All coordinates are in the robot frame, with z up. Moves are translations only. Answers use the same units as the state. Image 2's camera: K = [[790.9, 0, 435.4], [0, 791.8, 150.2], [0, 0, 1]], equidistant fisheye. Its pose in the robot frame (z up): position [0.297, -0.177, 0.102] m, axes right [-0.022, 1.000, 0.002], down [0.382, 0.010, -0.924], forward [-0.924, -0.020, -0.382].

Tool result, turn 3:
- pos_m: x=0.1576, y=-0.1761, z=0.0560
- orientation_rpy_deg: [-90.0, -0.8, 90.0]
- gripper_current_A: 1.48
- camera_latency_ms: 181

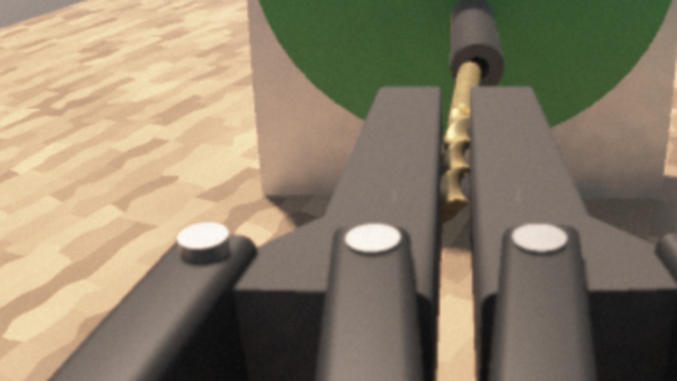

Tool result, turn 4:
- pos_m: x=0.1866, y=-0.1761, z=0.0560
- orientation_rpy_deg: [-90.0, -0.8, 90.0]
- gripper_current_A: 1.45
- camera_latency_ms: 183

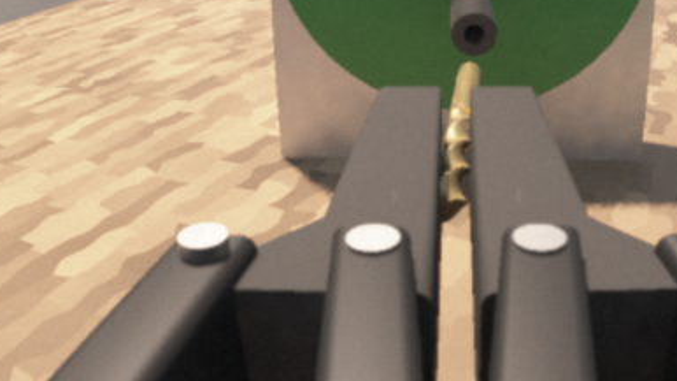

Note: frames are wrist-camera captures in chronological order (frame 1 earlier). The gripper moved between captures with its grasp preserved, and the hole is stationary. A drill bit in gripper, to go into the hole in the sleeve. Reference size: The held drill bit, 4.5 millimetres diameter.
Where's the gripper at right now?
x=0.1866, y=-0.1761, z=0.0560
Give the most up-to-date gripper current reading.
1.45 A
